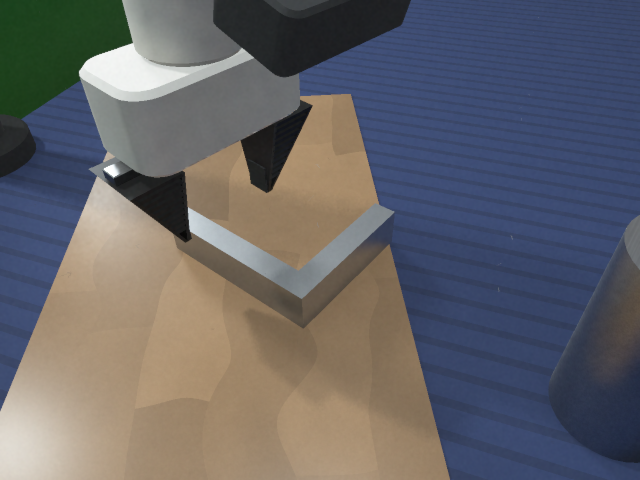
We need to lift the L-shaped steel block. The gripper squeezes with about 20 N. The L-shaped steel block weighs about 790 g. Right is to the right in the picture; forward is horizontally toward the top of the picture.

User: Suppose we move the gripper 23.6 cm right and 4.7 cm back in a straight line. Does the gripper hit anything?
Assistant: Yes
